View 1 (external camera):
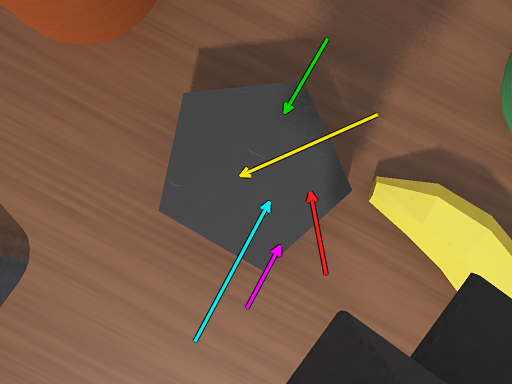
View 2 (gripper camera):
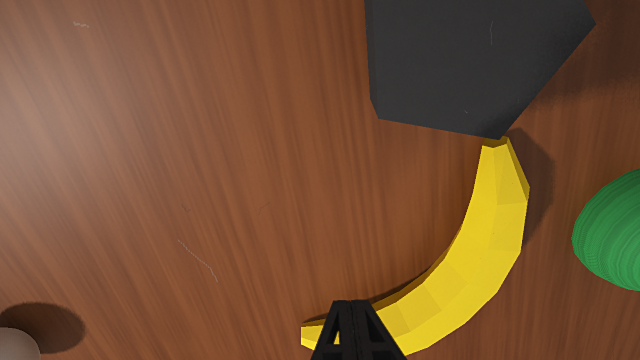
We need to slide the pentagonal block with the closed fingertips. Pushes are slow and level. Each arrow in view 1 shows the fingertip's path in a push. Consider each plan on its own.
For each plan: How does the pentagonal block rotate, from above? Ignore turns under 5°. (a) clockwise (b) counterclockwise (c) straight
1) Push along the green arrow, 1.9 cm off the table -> c
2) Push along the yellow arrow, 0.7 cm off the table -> c
